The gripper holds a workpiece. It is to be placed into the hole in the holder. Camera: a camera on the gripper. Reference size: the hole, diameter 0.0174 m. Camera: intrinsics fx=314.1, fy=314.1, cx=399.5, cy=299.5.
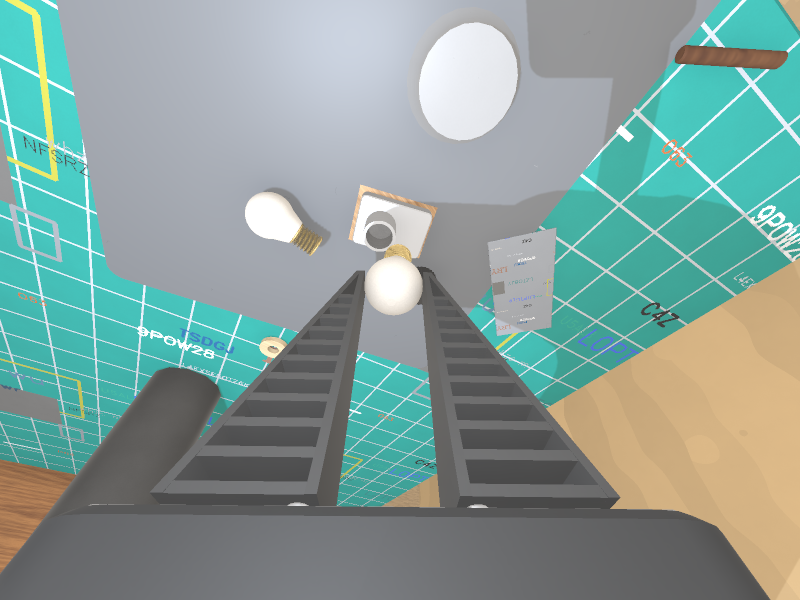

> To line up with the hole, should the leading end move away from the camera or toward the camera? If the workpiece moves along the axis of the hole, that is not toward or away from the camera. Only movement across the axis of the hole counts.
toward
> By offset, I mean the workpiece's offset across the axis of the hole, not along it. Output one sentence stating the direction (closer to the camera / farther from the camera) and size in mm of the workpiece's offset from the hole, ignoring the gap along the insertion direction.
The workpiece is 6.3 mm farther from the camera.
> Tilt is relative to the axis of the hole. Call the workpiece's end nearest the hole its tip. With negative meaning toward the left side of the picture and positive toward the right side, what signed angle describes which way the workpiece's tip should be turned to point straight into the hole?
-4°
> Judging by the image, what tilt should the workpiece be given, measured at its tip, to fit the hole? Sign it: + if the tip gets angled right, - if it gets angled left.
-4°
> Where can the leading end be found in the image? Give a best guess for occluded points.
[398, 255]
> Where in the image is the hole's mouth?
[379, 236]
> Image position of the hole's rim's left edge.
[365, 235]
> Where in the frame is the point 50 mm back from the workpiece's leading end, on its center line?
[391, 300]
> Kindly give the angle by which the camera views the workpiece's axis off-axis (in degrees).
26°
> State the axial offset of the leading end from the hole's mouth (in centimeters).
1.34 cm
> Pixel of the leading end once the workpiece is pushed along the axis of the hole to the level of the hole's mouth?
[398, 246]
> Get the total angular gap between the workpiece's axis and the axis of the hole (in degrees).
4°
